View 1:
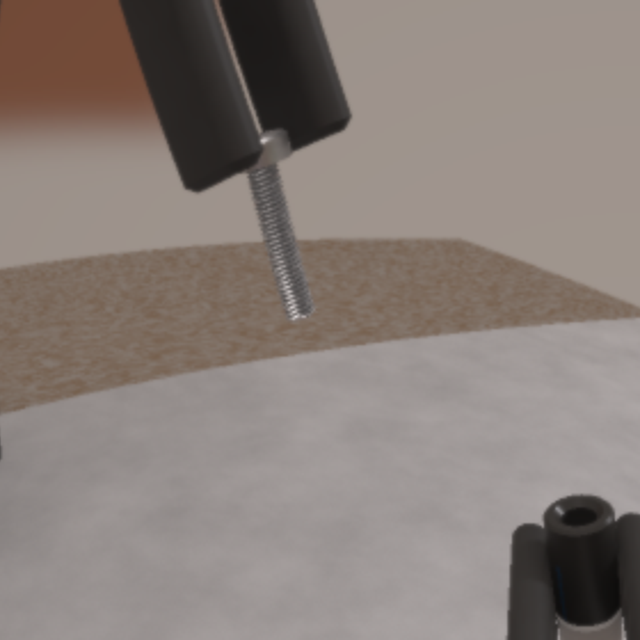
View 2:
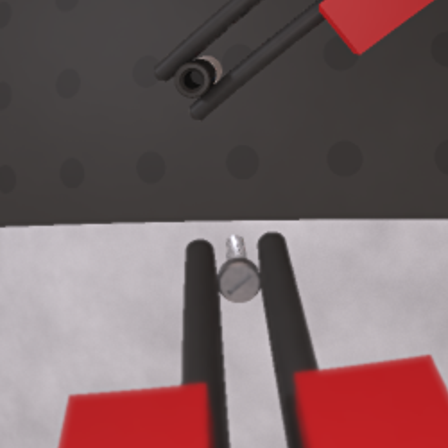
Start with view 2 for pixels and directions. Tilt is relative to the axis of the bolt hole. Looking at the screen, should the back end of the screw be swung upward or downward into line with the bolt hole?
downward

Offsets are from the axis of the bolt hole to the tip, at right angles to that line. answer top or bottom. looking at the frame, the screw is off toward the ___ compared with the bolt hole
bottom

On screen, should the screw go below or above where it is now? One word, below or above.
above

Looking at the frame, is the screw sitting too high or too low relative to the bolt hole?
Too low

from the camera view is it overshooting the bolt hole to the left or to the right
to the right

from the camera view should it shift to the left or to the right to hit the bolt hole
to the left

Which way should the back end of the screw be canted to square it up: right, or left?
It should be canted left.
